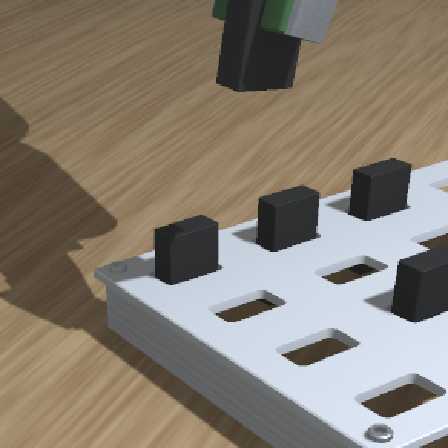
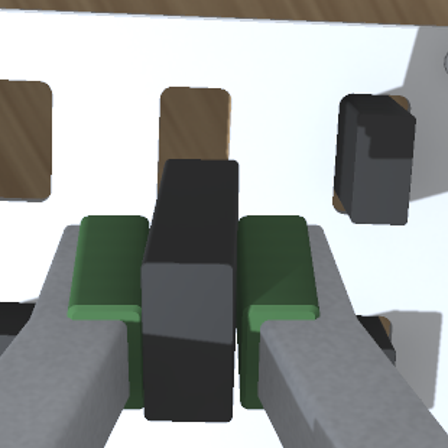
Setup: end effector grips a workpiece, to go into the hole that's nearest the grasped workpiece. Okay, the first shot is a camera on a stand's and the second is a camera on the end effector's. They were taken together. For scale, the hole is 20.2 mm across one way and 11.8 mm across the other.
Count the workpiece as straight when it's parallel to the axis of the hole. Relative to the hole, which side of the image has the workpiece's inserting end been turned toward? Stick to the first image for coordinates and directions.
Left
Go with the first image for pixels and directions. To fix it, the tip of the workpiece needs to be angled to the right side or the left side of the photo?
It needs to be angled to the right side.
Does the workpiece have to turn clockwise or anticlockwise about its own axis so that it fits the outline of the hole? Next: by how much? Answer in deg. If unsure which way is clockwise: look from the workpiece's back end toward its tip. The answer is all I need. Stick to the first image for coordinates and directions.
2 degrees clockwise
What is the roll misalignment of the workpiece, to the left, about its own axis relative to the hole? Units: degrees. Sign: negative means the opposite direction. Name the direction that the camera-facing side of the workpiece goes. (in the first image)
-2
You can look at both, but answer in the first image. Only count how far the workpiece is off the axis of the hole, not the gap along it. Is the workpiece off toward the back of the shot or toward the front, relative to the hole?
Toward the back
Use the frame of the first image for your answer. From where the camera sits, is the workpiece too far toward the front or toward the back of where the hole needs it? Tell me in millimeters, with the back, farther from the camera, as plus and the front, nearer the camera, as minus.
+1 mm
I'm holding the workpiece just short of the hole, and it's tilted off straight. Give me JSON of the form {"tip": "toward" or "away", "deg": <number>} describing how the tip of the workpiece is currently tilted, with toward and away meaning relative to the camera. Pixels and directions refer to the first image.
{"tip": "toward", "deg": 3}
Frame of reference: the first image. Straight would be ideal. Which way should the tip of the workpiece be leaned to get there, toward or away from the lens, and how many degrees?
Away from the lens, 3°
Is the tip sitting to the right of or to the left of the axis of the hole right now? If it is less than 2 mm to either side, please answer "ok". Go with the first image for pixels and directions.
ok
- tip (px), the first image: [254, 85]
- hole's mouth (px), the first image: [247, 305]
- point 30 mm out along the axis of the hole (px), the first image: [251, 196]
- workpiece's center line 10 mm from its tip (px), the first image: [262, 38]
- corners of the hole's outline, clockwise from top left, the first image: [204, 308], [262, 288], [289, 303], [230, 324]
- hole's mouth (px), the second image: [194, 148]
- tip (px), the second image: [201, 227]
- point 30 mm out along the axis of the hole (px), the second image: [194, 183]
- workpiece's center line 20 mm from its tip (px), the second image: [193, 294]
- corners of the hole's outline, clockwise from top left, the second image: [160, 85], [232, 88], [226, 209], [156, 206]
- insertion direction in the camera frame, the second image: [0.00, -0.25, 0.97]
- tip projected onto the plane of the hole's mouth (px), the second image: [199, 150]
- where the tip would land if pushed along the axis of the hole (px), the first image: [245, 304]
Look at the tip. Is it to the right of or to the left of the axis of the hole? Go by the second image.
right
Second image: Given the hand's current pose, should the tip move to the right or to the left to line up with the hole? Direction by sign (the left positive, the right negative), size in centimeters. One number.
0.1
